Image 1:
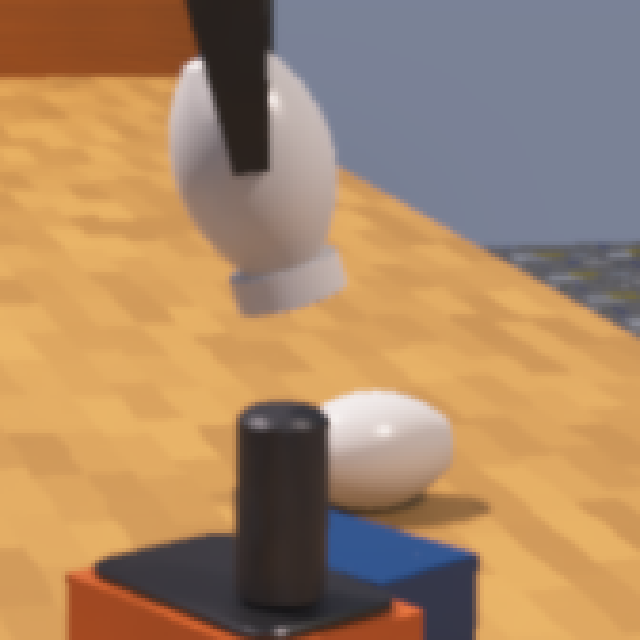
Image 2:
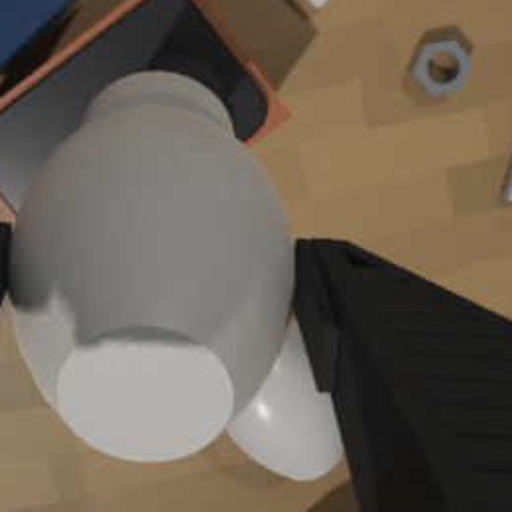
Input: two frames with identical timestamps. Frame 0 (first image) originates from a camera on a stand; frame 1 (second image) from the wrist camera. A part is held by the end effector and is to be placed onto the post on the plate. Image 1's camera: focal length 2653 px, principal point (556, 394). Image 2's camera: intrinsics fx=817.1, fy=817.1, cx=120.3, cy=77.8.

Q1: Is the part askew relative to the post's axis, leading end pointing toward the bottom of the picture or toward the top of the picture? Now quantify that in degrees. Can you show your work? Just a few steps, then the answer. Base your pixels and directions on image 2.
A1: Leading end at (156, 141)
50 mm back along its center line: (147, 326)
If it were straight, that would be at (152, 220)
The difference has a component of 111.9 px toward the bottom of the picture
At about 7.88 px/mm, that's 111.9 / 7.88 = 14.2 mm
Its back end leans asin(14.2 / 50) = 16° that way, so its leading end points toward the top of the picture
Final answer: Up, 16 deg
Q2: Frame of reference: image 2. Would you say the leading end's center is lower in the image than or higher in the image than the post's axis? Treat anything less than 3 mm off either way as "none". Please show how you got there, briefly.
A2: Leading end at (156, 141), post at (181, 127)
Gap along the axis ≈ 27.1 mm
Pushed straight on, it lands at (157, 117)
Its miss has a component of 9.4 px toward the top of the picture
Scale that way ≈ 4.61 px/mm
Offset = 9.4 / 4.61 = 2.0 mm
Final answer: none
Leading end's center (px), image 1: (292, 298)
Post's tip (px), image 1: (283, 410)
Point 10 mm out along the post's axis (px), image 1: (284, 371)
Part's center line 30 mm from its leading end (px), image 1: (259, 183)
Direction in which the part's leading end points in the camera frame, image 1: [0.25, 0.93, 0.26]
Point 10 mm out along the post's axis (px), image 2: (182, 135)
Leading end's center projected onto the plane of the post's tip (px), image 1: (291, 405)
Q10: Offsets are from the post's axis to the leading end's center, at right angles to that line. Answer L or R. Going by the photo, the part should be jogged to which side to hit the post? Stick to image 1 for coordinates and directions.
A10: L
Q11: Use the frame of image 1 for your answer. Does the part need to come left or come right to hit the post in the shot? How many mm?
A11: Left, 1.9 mm
